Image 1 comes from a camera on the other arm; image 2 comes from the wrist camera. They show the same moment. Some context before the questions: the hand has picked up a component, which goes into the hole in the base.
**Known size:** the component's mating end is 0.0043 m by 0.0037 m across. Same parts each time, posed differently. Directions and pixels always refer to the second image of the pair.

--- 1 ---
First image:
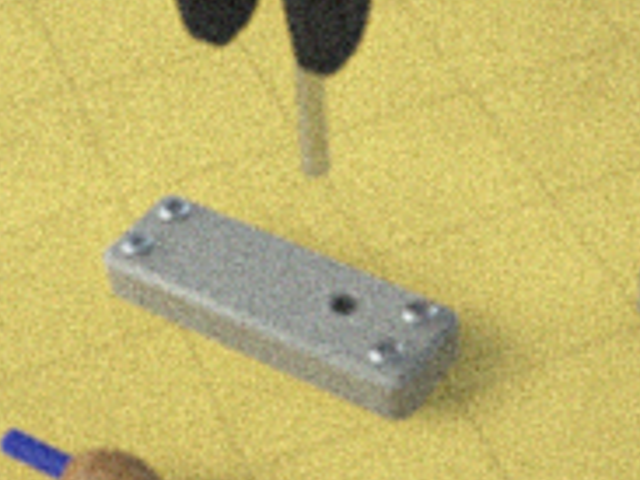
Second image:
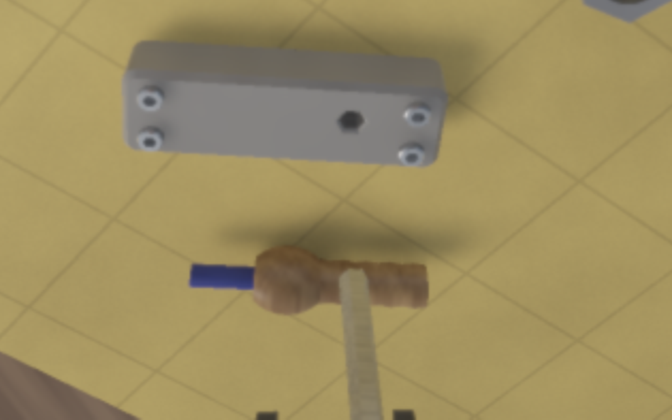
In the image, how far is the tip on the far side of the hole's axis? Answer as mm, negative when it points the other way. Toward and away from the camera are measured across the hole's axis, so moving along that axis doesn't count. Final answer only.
+2
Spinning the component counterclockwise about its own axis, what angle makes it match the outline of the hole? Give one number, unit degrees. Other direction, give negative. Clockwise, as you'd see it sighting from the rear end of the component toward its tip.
+6
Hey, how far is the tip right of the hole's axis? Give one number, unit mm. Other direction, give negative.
-1
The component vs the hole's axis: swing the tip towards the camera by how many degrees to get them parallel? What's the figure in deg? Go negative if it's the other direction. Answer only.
0
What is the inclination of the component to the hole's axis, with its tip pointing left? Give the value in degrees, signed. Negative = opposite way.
+3
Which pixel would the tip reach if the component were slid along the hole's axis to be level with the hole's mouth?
(346, 130)

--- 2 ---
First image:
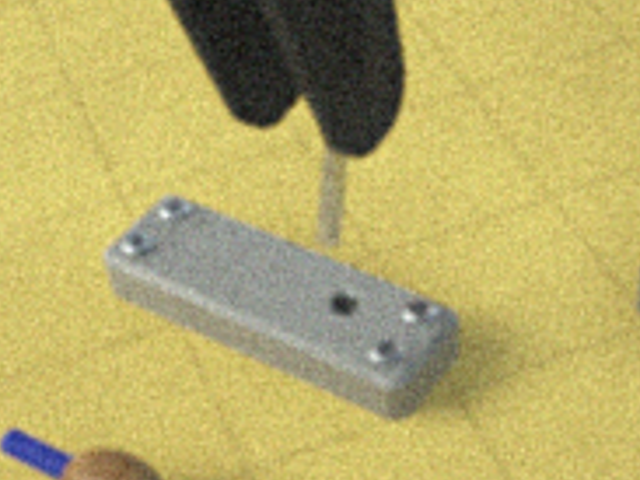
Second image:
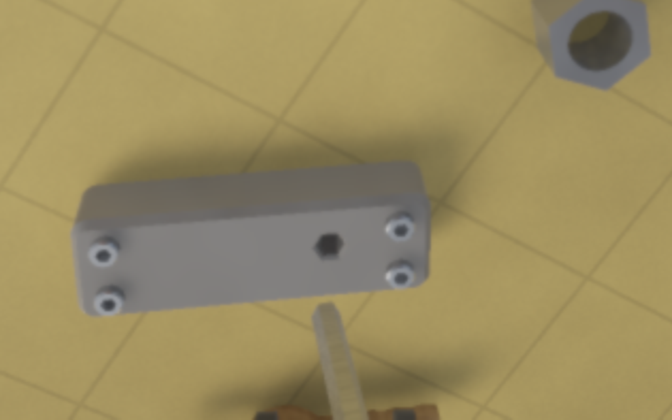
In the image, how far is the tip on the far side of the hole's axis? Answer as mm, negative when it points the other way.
0
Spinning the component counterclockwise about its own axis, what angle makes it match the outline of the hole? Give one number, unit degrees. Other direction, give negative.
0
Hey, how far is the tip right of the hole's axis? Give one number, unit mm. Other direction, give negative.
-2
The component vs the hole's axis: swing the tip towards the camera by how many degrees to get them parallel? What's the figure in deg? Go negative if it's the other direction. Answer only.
+9
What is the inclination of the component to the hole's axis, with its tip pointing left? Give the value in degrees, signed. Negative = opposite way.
+6
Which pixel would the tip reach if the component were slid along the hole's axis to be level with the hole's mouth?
(318, 246)

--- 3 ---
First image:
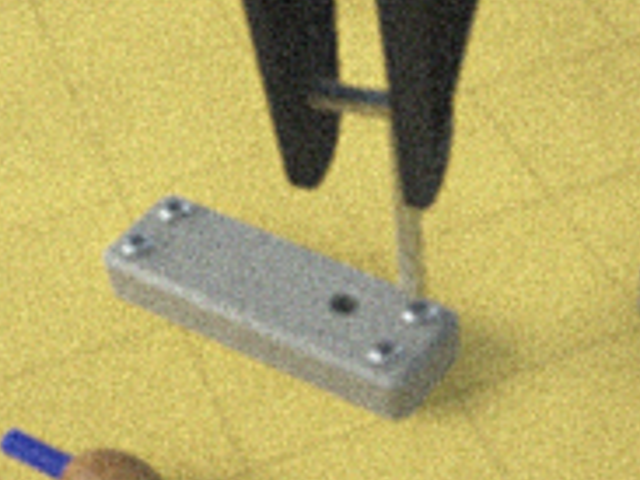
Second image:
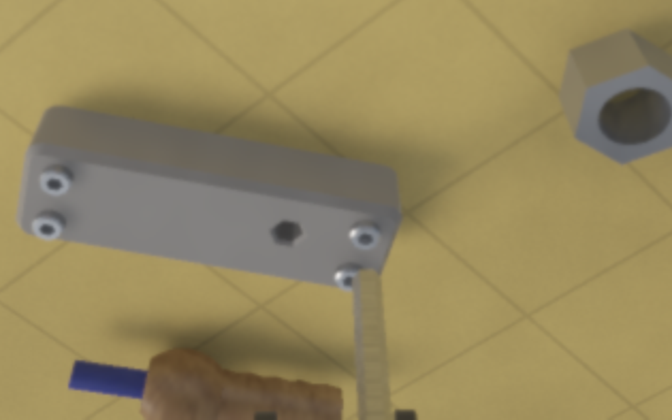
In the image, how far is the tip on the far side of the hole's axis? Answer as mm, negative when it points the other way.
+1
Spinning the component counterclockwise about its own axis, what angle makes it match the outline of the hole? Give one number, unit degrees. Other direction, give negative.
-15
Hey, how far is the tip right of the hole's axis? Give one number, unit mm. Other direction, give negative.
+12
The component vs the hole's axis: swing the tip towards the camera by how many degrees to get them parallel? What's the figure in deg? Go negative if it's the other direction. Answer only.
0
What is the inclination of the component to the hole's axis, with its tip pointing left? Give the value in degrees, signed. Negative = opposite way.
0
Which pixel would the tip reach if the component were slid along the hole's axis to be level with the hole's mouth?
(364, 237)
